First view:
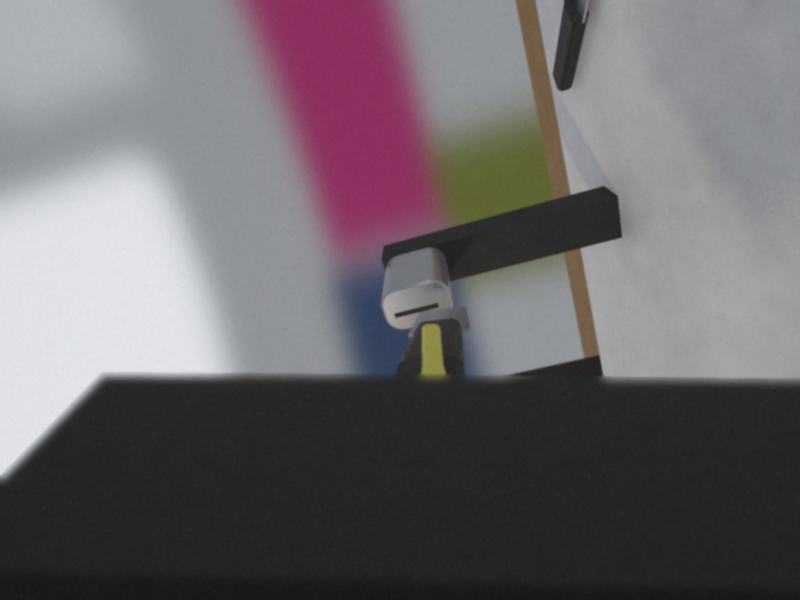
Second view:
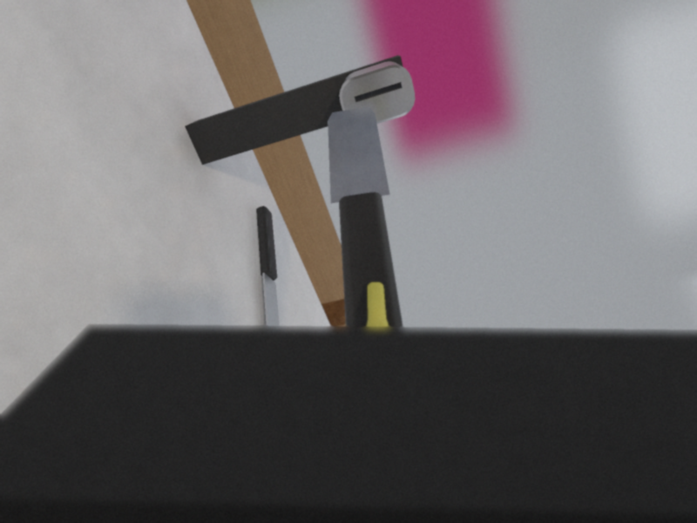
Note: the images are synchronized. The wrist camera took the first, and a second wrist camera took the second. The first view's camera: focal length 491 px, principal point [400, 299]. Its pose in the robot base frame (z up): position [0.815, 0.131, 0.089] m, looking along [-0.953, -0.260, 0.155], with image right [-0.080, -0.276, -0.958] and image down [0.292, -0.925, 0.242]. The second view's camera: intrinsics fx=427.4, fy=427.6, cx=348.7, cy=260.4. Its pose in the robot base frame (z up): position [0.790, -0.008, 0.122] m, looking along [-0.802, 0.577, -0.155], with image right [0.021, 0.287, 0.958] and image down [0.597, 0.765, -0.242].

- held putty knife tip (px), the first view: [443, 309]
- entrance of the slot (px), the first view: [416, 310]
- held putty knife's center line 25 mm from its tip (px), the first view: [442, 316]
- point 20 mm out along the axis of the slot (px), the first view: [416, 329]
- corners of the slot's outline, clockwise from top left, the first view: [393, 313], [437, 302], [439, 307], [395, 318]
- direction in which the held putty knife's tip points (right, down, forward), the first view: [0.11, -0.10, 0.99]
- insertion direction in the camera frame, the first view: [0.03, -0.45, 0.89]
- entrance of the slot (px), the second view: [378, 92]
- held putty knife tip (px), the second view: [350, 110]
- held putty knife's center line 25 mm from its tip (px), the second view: [353, 138]
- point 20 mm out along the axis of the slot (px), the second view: [379, 96]
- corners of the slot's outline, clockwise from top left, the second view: [354, 96], [400, 81], [402, 87], [355, 102]
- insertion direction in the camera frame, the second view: [0.03, -0.45, 0.89]
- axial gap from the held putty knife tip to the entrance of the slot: 11.6 mm
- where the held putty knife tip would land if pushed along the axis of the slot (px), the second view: [351, 107]
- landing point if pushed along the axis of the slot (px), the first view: [442, 298]

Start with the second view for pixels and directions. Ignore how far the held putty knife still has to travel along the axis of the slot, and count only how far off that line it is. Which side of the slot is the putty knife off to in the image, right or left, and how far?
Left, 13.5 mm

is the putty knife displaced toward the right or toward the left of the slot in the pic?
toward the left

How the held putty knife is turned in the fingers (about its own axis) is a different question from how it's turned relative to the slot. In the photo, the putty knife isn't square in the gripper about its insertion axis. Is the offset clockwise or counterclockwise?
Counterclockwise

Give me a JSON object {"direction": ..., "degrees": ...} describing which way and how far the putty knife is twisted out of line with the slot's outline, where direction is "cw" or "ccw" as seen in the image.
{"direction": "cw", "degrees": 8}

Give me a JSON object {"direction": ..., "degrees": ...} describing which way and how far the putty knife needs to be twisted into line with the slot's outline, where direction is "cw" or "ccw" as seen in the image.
{"direction": "ccw", "degrees": 8}

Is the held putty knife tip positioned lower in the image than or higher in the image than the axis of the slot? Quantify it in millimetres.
lower, 7.1 mm

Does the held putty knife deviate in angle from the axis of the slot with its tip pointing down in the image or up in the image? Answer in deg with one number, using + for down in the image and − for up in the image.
-21

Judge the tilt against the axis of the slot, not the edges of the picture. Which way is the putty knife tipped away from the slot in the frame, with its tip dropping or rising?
rising

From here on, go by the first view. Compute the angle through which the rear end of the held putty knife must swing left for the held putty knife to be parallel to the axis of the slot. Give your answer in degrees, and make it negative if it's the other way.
-3

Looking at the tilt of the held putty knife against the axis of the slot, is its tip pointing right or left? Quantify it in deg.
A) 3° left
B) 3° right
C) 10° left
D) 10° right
B
